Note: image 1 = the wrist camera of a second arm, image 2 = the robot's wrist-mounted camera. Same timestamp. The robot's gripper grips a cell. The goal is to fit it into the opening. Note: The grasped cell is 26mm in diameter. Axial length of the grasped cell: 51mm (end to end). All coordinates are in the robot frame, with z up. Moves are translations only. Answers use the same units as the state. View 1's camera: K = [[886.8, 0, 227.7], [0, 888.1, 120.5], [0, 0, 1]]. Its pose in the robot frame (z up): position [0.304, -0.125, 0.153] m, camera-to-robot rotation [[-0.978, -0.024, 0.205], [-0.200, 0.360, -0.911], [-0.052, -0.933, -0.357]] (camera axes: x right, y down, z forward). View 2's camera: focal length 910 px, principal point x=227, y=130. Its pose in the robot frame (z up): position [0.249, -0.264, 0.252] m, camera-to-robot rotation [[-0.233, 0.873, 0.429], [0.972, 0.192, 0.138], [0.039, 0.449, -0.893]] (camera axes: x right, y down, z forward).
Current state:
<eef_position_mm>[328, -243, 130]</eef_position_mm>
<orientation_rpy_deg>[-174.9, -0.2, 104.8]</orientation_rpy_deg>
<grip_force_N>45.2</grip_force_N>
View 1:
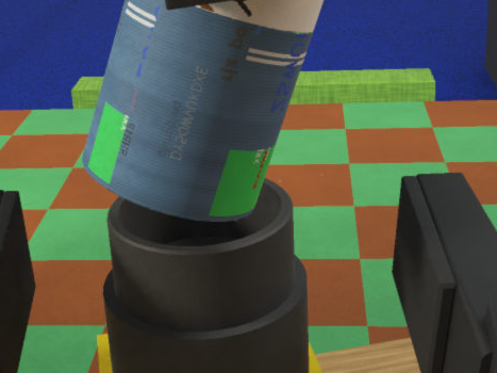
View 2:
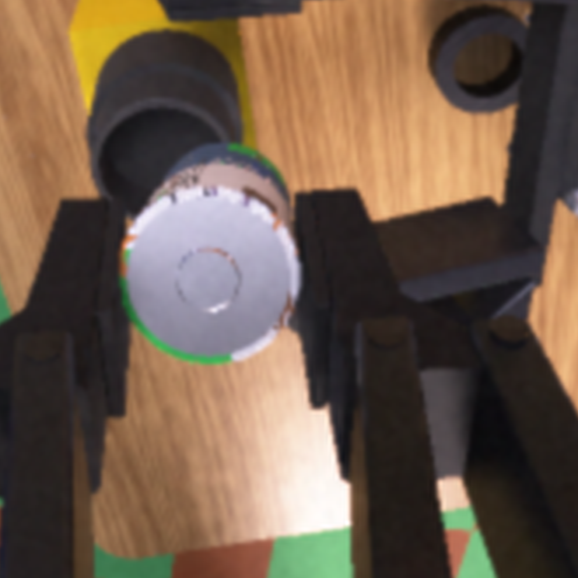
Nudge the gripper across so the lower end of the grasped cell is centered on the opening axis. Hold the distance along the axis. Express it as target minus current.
[-1, -13, 0]
